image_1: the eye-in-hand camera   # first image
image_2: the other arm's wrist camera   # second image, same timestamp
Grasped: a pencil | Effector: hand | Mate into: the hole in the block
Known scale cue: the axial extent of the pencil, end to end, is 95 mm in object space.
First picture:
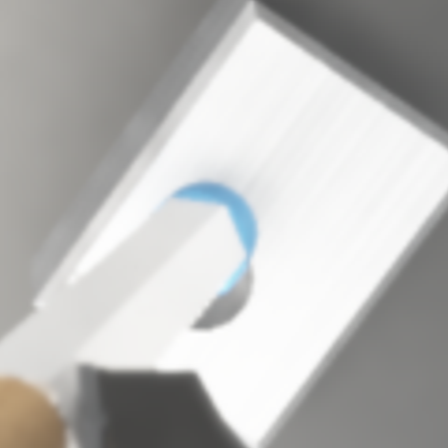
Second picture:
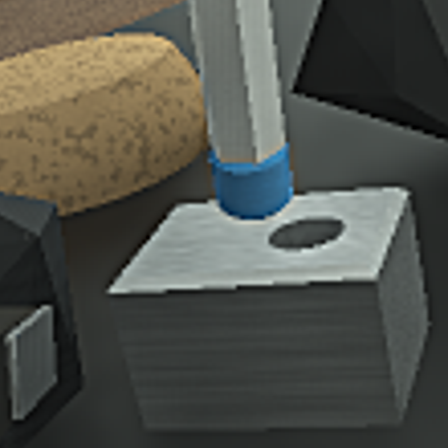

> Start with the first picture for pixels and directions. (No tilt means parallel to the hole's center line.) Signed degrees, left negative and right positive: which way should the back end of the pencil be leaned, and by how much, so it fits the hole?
+14°
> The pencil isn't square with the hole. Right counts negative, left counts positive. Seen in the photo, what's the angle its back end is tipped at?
14°
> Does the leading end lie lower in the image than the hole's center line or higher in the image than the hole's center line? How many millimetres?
Higher, 6.4 mm
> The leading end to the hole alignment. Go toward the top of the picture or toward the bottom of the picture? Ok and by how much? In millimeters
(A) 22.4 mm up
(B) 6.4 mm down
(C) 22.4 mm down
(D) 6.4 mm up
B
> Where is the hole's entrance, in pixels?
x=200, y=280
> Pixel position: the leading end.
x=207, y=231
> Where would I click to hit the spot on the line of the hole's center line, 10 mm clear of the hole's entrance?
x=209, y=300
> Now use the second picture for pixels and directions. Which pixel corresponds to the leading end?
x=255, y=202
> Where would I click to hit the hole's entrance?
x=306, y=233
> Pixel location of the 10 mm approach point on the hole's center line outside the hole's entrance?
x=293, y=167
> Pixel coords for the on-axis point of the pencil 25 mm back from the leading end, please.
x=233, y=41
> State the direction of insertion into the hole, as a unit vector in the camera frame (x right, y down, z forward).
[0.18, 0.90, 0.39]
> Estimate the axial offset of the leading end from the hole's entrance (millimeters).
6.8 mm
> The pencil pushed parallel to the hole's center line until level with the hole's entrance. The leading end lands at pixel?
x=265, y=246
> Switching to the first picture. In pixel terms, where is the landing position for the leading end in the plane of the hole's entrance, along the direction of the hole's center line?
x=201, y=219
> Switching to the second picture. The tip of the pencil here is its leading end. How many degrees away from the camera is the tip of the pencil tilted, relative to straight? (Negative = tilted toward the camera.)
14°
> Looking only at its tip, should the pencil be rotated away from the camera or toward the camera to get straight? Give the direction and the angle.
Toward the camera, 14°
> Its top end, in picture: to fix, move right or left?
left
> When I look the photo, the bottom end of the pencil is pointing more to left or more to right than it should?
left
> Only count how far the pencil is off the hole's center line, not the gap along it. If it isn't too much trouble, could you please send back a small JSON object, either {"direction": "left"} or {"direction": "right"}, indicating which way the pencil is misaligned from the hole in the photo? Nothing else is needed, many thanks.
{"direction": "left"}
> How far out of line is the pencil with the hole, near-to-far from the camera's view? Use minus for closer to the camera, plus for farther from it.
-1.8 mm
